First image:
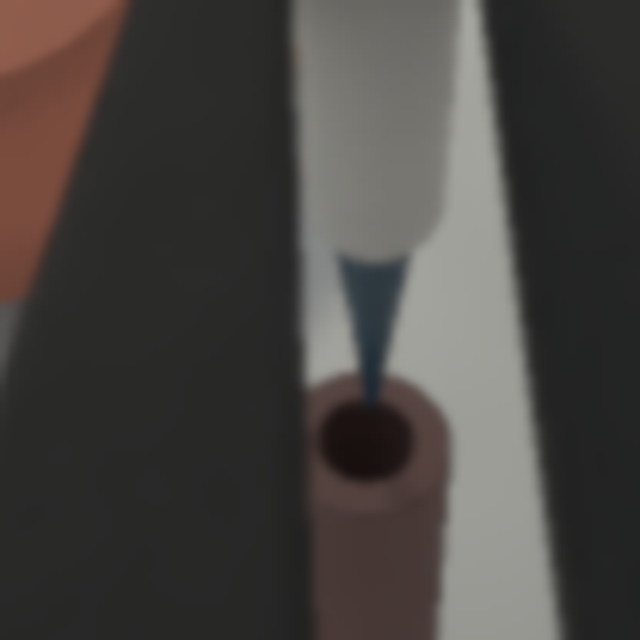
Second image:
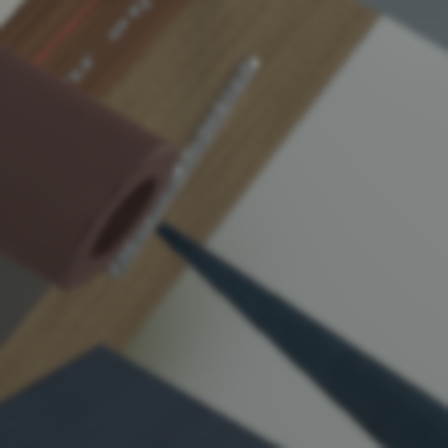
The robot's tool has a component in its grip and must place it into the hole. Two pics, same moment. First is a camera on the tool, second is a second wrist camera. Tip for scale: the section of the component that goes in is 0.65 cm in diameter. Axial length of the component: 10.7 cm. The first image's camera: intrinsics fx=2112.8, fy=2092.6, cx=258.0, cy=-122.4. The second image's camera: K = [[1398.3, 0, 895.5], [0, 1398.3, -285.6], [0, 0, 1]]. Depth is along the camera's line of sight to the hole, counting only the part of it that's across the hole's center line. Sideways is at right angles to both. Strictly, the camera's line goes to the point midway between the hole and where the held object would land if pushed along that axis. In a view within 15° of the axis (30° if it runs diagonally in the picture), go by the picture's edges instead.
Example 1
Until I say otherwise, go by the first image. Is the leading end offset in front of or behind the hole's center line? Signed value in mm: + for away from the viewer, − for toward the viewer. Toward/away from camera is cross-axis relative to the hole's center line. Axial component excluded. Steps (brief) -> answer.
The first image: leading end at (371, 397), hole at (365, 439)
The second image: leading end at (160, 227), hole at (124, 217)
Let g be the gap along the axis, d the offset away from the first image's camera, and s the offset to the right in the first image
s ≈ 0.4 mm
In the first image it looks 3.4 mm out along the axis: 0.55 g + 0.84 d = 3.4
In the second image it looks 3.1 mm out along the axis: 0.97 g + 0.23 d + 0.12 s = 3.1
Solving: g = 2.6 mm, d = 2.4 mm
So: 2.4
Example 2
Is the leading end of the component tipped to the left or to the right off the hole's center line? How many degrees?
0 deg
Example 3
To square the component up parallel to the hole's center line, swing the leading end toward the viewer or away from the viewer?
Toward
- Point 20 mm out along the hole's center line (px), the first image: (370, 290)
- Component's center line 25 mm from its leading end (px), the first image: (373, 277)
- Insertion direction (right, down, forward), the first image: [0.02, 0.75, 0.66]
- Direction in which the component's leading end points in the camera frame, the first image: [0.04, 0.55, 0.83]
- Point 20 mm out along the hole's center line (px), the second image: (314, 327)
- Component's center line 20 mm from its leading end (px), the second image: (319, 352)
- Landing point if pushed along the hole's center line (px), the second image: (136, 213)
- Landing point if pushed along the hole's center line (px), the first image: (370, 415)
